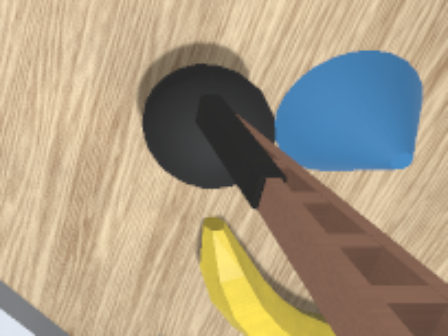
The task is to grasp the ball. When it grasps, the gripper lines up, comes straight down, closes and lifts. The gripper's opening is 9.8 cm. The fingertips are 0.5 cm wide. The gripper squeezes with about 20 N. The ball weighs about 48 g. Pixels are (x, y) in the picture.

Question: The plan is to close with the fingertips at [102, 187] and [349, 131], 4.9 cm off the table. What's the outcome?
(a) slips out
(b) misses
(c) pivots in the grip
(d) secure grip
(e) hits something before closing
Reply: a
